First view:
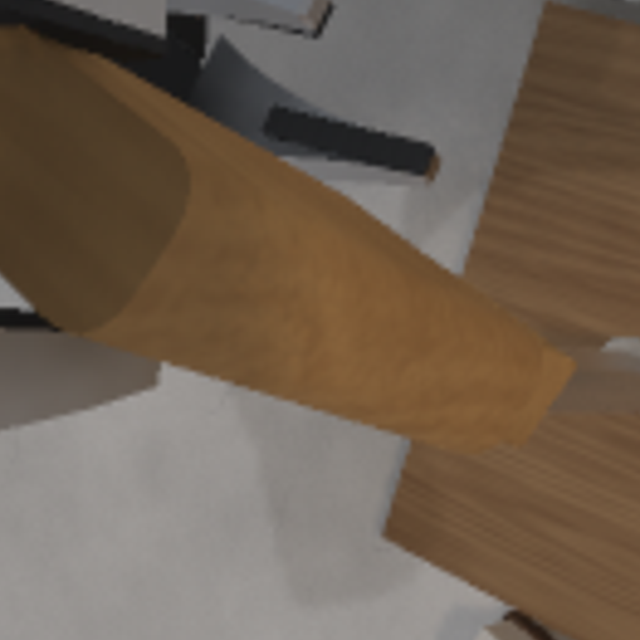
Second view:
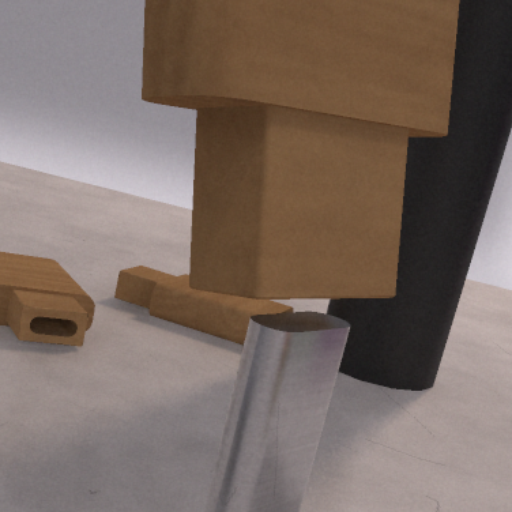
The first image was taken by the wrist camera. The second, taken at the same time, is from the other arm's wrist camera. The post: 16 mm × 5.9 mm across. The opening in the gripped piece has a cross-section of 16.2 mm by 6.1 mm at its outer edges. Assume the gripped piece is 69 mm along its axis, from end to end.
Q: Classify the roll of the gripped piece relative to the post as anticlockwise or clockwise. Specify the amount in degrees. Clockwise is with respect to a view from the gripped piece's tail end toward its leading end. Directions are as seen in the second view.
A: Clockwise, 12°
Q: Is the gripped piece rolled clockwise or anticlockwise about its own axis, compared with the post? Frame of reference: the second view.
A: Clockwise
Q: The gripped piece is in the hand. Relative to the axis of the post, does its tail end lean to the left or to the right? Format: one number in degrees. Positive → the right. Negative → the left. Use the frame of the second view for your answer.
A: -11
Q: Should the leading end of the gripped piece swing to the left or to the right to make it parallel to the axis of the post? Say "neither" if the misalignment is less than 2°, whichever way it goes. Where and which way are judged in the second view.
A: Left
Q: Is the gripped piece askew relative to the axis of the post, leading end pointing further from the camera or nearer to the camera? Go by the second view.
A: Nearer
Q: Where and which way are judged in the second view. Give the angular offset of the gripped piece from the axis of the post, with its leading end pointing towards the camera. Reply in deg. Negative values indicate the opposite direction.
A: 7
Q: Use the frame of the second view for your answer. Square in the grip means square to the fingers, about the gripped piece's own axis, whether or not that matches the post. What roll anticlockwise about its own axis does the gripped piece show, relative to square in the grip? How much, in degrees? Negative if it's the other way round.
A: -32
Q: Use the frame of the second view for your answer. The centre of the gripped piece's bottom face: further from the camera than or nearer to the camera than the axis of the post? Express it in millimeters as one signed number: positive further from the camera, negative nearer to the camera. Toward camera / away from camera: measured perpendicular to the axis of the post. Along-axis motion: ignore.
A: 3
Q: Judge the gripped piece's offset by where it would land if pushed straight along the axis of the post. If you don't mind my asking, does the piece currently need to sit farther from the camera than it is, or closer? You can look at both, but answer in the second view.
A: closer
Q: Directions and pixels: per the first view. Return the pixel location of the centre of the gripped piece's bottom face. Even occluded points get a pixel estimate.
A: [486, 358]
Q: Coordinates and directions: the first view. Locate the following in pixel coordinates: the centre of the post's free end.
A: [480, 376]
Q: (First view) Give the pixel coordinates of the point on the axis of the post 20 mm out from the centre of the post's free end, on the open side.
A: [374, 374]
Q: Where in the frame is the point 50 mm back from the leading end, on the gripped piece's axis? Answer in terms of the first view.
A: [192, 224]
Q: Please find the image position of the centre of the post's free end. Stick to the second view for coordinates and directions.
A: [302, 321]
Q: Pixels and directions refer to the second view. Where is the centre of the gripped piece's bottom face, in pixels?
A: [295, 293]
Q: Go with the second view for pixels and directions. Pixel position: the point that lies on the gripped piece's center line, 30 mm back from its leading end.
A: [312, 18]
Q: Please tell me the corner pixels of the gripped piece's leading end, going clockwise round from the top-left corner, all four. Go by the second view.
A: [185, 288], [325, 288], [398, 298], [258, 300]
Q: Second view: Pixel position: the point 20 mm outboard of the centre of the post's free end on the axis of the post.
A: [348, 144]
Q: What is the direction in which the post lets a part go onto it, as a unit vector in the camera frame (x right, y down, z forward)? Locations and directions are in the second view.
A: [-0.25, 0.92, 0.29]
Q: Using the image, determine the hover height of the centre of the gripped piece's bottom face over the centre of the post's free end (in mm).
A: 2 mm
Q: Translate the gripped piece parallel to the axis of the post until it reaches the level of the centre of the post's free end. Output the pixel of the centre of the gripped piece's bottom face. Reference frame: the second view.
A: [290, 312]
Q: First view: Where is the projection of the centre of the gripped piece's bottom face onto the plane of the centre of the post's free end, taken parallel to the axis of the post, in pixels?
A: [497, 358]
